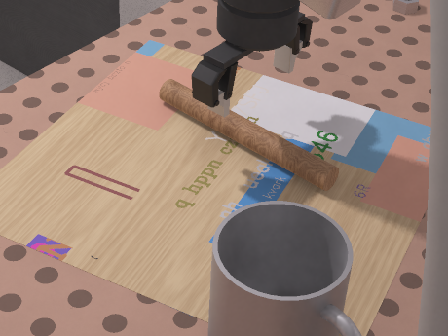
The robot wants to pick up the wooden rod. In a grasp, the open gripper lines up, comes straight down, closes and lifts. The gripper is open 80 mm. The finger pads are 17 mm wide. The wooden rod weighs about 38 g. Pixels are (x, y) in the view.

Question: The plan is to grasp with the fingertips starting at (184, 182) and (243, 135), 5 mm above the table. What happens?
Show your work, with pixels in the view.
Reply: Way in: a finger hits the wooden rod at (237, 117).
Answer: A finger hits the wooden rod on the way in.
